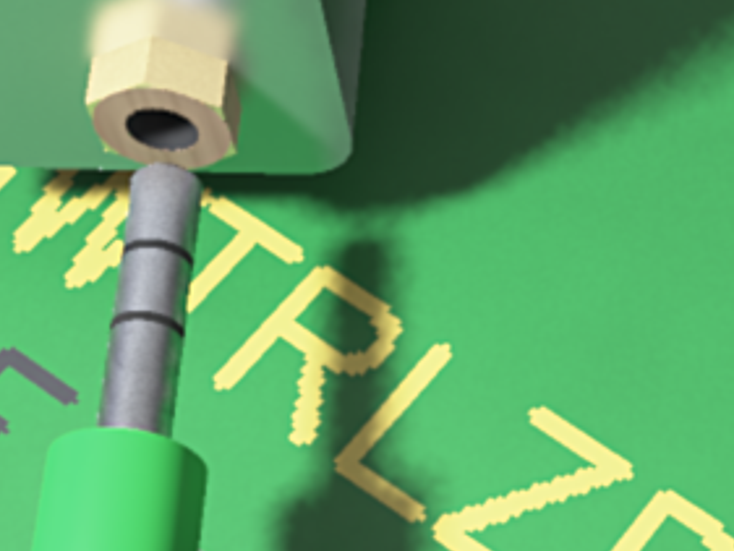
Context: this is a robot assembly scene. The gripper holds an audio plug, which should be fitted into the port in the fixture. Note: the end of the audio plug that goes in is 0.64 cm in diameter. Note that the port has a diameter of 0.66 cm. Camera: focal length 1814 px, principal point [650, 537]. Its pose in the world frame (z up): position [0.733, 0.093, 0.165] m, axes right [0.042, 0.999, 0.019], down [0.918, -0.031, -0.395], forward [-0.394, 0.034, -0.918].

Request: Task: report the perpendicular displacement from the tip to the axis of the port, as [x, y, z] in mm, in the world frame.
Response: [0.0, -0.3, 3.1]

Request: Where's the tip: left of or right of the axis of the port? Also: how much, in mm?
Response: 1.2 mm right

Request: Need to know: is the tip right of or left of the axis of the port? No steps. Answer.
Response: Right

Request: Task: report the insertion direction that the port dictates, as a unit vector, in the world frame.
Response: [-1.00, 0.06, 0.00]

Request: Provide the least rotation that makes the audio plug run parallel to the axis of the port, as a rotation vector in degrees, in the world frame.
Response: [0, 2, -1]

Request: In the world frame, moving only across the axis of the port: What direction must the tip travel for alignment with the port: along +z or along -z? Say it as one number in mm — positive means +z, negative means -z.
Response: 3.1

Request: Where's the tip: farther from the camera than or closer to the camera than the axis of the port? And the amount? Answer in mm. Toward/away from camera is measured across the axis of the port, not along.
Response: 2.8 mm farther

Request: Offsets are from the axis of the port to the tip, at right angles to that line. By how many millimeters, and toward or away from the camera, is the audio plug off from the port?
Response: 2.8 mm away from the camera.

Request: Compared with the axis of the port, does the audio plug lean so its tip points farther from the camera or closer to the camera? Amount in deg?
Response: 3 deg farther
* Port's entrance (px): [162, 129]
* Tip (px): [169, 177]
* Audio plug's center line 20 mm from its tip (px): [143, 364]
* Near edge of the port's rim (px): [165, 108]
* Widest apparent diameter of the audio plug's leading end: 50 px
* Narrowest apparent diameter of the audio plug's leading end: 28 px
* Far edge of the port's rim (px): [159, 149]
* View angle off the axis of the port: 56 deg
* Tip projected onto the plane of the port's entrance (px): [173, 149]
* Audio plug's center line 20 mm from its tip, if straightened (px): [141, 369]
